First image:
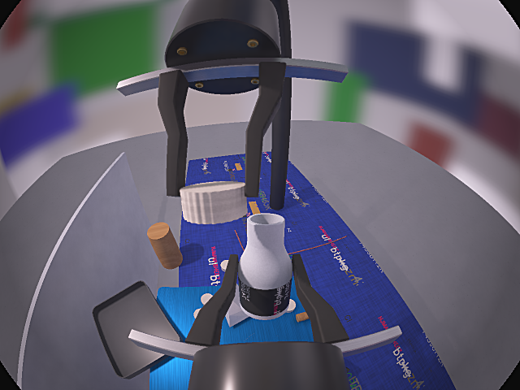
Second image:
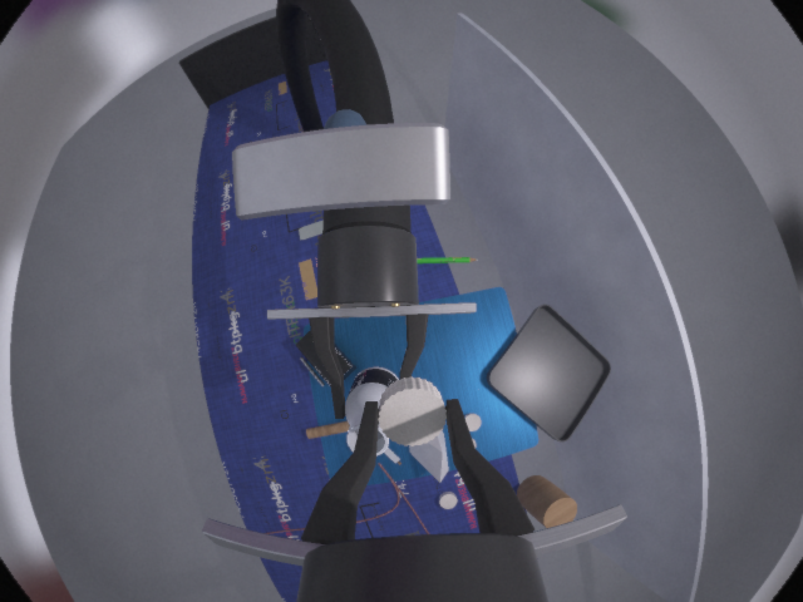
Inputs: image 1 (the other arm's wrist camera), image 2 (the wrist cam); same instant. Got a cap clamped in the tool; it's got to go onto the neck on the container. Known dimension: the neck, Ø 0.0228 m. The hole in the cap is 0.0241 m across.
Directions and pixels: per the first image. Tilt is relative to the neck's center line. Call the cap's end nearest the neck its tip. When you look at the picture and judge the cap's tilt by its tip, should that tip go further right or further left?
The tip should go further left.

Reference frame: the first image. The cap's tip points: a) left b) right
b

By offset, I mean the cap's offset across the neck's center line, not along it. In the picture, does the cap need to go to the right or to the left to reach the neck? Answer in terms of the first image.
It needs to go to the right.

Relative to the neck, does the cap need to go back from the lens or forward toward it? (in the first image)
Back from the lens, 26.1 mm.

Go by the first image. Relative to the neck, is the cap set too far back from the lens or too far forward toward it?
Too far forward toward the lens, 26.1 mm.

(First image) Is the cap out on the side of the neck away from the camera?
No
